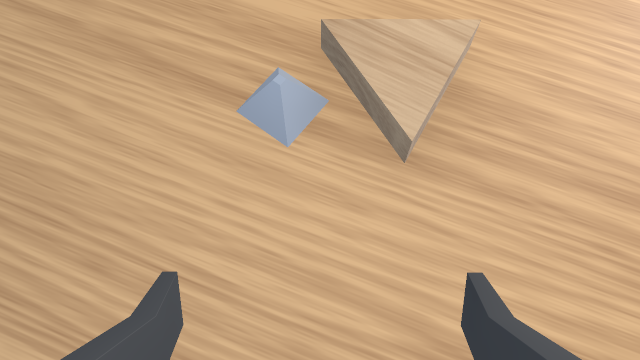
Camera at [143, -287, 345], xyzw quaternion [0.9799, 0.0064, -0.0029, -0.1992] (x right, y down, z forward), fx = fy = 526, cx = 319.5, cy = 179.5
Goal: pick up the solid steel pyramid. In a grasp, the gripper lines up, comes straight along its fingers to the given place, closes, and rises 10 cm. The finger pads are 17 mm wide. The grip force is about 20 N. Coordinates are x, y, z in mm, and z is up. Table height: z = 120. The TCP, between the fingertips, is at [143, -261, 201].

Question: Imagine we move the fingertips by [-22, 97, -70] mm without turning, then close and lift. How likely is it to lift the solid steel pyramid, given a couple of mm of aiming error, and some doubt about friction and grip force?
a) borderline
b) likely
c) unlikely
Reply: c
